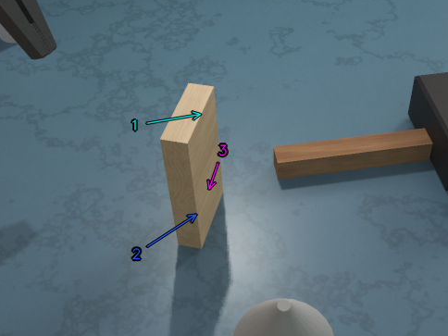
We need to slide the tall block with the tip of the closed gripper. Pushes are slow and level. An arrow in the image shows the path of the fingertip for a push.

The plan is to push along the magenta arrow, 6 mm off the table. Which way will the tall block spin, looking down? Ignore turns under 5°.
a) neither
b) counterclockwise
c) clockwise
a
